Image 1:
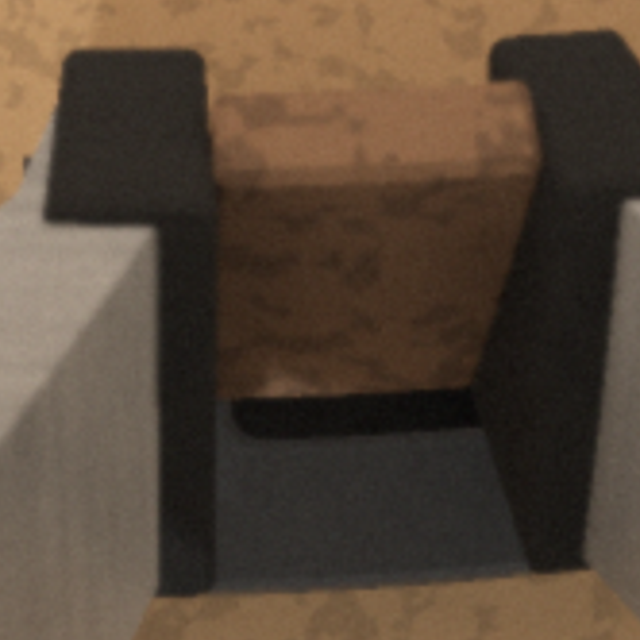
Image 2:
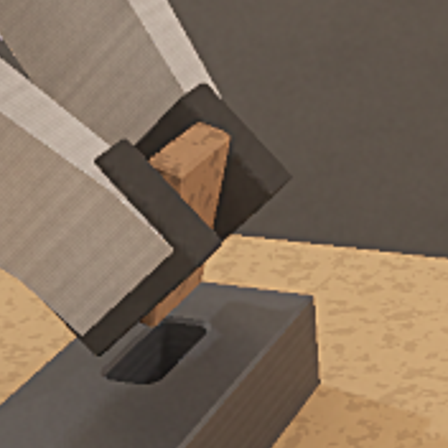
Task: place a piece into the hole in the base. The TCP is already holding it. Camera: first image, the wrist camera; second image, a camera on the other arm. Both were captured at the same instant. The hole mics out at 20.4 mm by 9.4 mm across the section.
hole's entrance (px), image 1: (379, 370)
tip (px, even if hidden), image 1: (337, 358)
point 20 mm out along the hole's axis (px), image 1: (416, 317)
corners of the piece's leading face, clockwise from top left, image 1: (214, 331), (453, 321), (461, 381), (216, 393)
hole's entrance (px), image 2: (157, 348)
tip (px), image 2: (161, 299)
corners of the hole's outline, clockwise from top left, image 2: (99, 375), (160, 316), (211, 323), (153, 384)
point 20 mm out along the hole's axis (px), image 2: (142, 234)
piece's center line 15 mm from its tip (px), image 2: (176, 219)
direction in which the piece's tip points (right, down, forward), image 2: [-0.23, 0.83, 0.51]
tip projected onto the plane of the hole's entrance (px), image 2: (166, 338)
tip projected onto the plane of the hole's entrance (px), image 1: (328, 374)
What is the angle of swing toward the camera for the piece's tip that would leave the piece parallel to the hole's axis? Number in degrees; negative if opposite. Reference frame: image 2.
9
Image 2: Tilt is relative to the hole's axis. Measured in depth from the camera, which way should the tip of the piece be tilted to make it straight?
Toward the camera
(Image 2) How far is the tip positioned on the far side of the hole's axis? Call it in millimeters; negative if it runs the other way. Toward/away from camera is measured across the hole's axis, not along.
3.1
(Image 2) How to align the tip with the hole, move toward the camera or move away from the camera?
toward
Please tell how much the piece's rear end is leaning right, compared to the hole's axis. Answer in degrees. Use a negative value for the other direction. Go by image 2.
14
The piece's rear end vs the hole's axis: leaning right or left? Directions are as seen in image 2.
right
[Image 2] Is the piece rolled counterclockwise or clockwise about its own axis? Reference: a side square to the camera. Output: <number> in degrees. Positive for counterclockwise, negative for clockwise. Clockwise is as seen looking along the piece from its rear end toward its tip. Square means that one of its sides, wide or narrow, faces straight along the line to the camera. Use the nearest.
-22
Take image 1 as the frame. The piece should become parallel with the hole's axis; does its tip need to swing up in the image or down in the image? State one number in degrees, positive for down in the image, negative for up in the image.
-17
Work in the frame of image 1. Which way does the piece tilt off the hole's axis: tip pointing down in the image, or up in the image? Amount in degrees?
17° down
